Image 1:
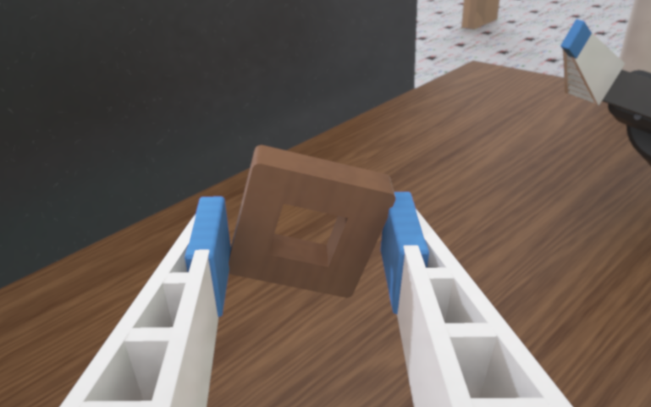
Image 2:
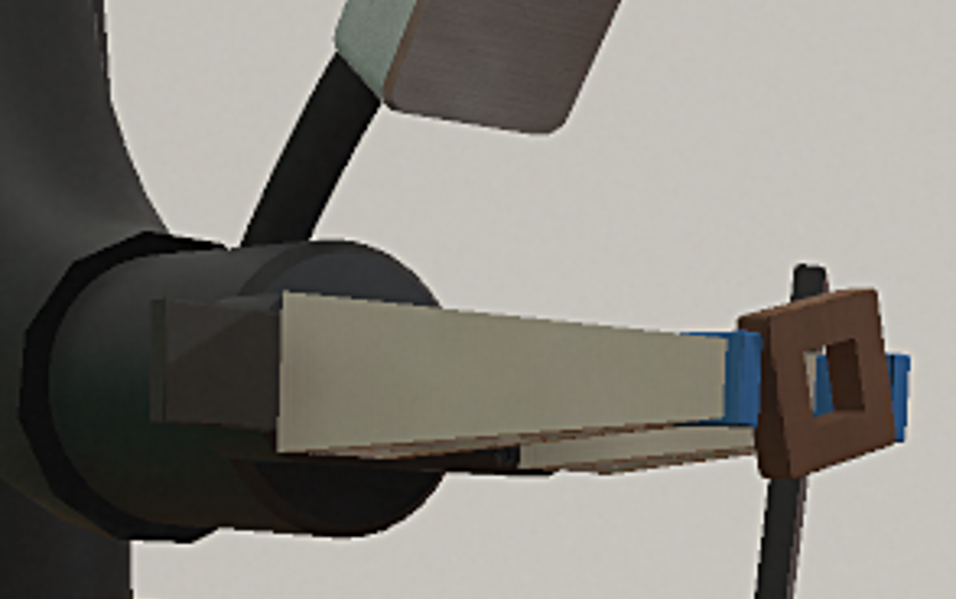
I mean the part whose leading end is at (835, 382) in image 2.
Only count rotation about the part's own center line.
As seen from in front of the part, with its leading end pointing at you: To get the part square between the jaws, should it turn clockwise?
yes
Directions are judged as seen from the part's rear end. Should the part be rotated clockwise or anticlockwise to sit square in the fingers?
anticlockwise
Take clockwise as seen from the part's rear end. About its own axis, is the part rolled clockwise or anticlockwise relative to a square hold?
clockwise
